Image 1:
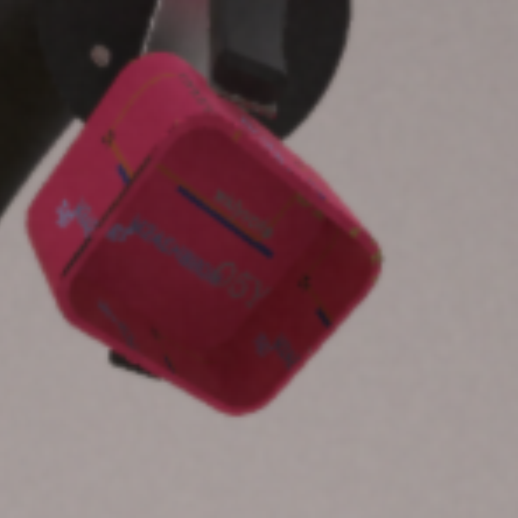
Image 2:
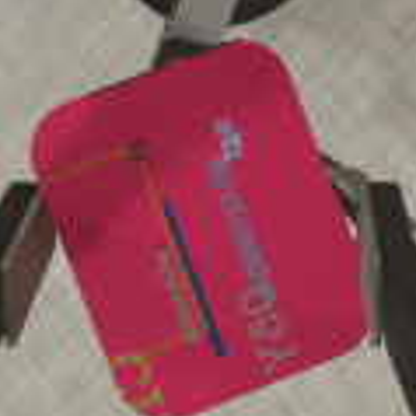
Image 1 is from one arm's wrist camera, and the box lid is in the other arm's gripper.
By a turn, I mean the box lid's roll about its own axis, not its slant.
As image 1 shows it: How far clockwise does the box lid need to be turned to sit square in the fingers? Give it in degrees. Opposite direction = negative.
-21.0
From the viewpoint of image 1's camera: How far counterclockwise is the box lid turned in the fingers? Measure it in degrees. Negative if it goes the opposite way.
-21.0
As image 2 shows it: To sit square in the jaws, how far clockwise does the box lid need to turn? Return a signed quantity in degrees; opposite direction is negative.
21.0
